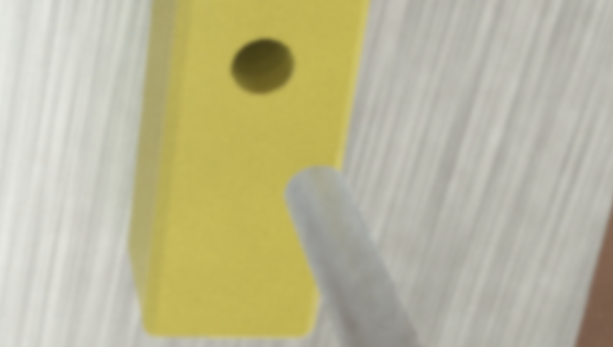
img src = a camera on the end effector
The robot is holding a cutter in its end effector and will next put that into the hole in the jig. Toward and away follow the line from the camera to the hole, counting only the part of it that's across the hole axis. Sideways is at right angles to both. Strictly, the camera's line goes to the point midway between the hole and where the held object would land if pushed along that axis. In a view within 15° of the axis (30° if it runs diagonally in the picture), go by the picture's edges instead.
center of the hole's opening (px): (262, 67)
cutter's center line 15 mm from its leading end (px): (350, 272)
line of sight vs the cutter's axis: 39°
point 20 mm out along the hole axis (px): (297, 150)
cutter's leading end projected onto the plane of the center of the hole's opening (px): (262, 63)
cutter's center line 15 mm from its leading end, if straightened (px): (350, 272)
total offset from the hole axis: 0.5 mm
